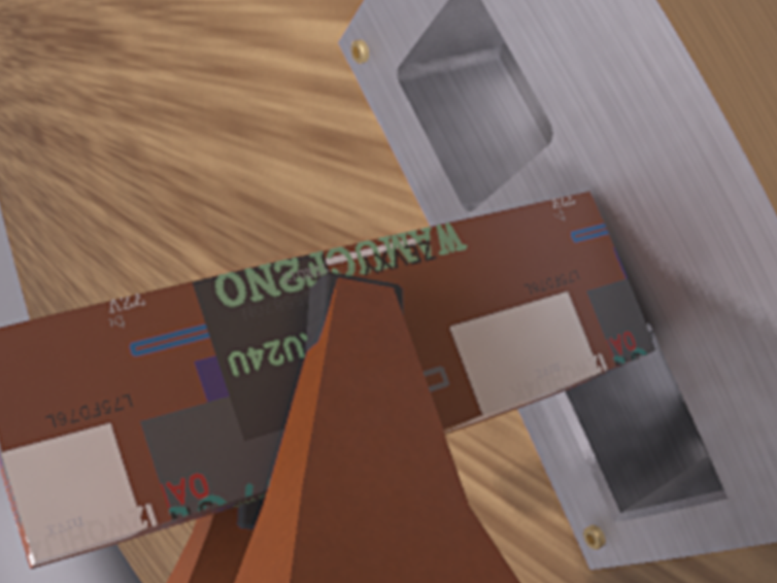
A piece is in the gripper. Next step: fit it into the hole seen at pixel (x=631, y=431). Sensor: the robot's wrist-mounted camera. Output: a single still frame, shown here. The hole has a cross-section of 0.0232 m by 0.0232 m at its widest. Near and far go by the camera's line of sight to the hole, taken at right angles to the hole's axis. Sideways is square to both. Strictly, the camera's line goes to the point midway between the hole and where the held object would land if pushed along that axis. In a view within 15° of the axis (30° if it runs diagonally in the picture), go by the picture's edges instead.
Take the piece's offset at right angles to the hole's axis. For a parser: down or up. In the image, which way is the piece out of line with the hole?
up
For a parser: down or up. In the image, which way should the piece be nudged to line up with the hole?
down
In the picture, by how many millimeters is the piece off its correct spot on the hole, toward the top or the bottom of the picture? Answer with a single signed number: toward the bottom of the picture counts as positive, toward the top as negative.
-20 mm
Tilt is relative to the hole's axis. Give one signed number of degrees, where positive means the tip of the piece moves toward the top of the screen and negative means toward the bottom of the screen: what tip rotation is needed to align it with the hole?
5
